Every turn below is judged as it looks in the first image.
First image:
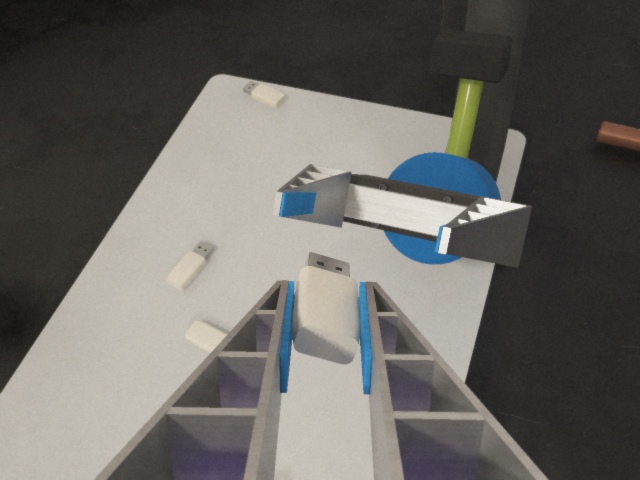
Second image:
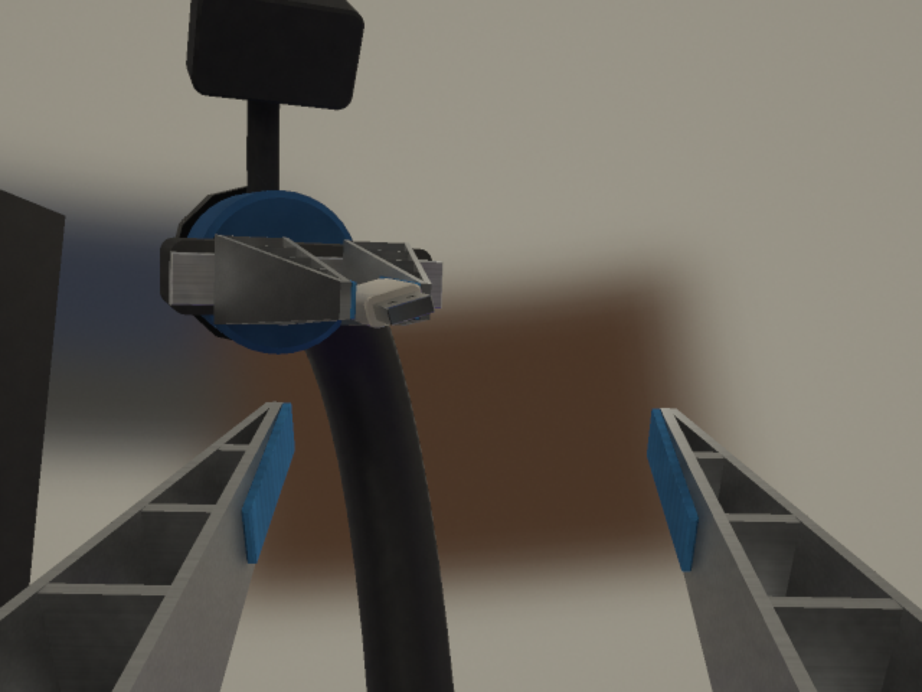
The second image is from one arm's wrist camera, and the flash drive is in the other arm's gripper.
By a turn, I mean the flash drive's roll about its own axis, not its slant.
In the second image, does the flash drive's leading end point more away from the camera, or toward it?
toward

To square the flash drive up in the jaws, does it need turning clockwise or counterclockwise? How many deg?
counterclockwise, 17°

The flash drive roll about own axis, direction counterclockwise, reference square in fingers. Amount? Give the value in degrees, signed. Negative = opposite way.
-17
